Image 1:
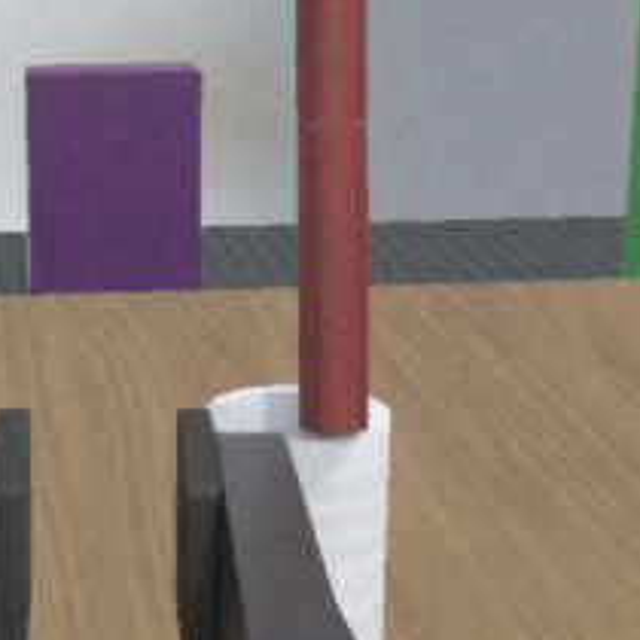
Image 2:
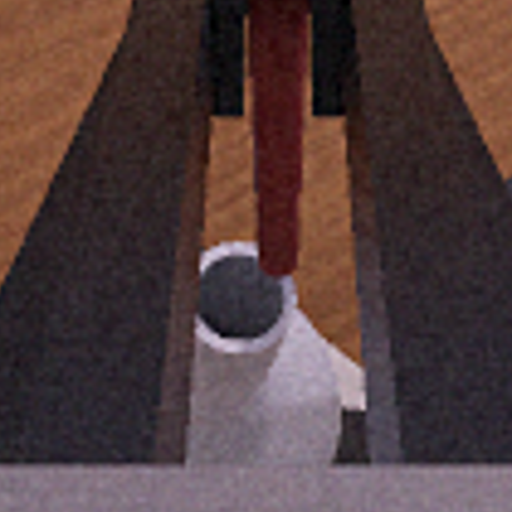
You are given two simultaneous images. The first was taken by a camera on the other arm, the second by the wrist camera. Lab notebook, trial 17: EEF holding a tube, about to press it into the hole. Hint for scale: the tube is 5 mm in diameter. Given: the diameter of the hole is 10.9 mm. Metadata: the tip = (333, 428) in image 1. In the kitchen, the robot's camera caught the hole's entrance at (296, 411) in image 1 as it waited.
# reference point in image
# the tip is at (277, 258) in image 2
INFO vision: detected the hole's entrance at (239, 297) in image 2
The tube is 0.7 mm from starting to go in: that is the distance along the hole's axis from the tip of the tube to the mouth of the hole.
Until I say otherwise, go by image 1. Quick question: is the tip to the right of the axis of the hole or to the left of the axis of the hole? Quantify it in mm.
3 mm right
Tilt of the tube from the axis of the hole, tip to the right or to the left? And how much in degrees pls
2° right
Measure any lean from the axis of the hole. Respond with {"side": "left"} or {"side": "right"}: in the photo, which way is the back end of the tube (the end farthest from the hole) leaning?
{"side": "left"}
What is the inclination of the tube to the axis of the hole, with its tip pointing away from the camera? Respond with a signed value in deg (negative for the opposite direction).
-8
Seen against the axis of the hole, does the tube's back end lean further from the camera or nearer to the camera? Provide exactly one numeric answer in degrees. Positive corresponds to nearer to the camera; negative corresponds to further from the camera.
-8
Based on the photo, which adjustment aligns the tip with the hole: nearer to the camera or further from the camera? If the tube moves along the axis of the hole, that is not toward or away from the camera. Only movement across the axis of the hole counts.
further
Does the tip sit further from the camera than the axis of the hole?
no
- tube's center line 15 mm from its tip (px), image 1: (332, 218)
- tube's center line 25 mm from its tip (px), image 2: (277, 200)
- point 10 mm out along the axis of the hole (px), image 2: (248, 270)
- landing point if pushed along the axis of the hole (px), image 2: (277, 260)
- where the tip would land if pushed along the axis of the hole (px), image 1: (333, 437)
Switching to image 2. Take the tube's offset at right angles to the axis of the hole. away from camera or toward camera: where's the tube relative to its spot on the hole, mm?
away from camera, 6 mm
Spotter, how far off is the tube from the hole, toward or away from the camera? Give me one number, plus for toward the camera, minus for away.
-6 mm
